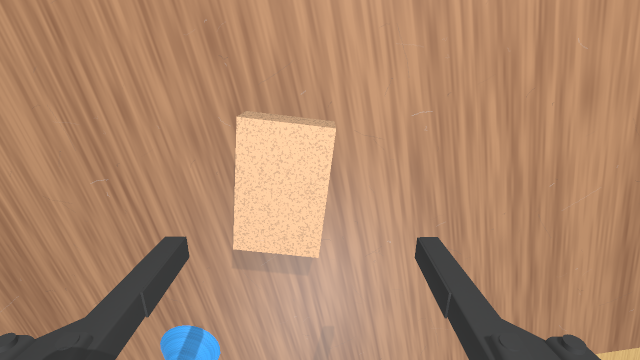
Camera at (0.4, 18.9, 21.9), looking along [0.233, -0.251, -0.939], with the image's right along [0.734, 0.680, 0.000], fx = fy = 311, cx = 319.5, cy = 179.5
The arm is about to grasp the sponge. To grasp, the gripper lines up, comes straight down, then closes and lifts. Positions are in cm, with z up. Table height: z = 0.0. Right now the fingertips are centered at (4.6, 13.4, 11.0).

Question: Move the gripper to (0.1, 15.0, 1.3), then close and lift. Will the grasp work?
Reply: No.

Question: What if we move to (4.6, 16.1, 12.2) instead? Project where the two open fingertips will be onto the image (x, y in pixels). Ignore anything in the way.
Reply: (219, 215) and (484, 216)

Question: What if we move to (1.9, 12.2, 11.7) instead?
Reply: (101, 235) and (348, 235)

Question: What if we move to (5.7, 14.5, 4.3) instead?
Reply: (258, 185) and (410, 186)
